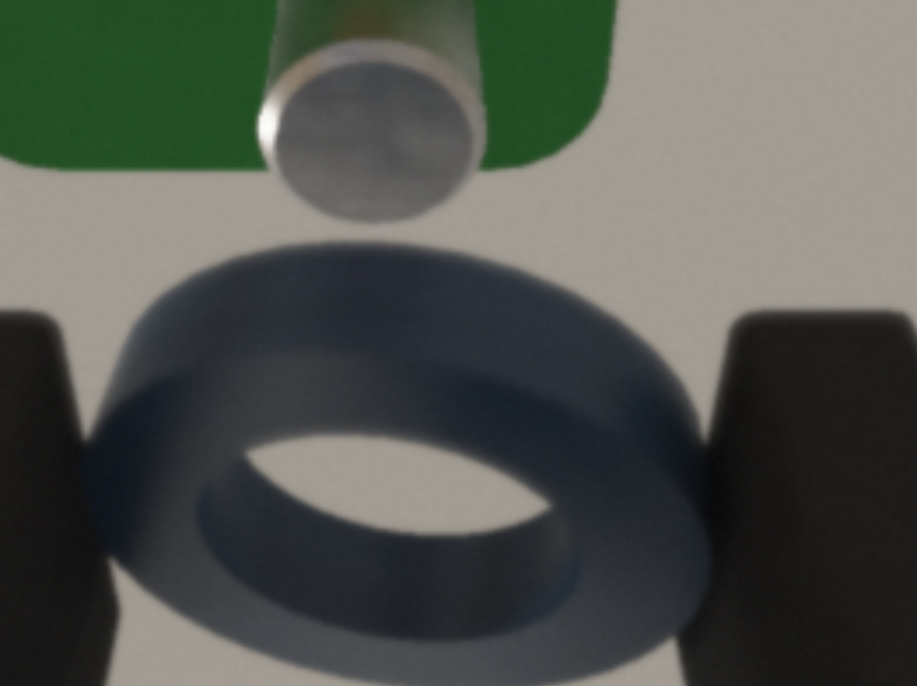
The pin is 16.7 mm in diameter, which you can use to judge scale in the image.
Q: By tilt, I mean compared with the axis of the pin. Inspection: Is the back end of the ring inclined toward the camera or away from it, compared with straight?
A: The back end is inclined 7° away from the camera.
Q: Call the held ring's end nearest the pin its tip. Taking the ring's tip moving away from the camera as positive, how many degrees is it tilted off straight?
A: -7°
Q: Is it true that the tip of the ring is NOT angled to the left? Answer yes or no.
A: yes
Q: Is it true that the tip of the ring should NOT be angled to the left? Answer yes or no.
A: no
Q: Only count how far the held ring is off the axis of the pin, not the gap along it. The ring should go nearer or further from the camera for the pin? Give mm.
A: Nearer, 4.2 mm.
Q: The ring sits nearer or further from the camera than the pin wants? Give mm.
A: Further, 4.2 mm.
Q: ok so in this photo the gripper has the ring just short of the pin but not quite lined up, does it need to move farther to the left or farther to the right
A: farther to the left
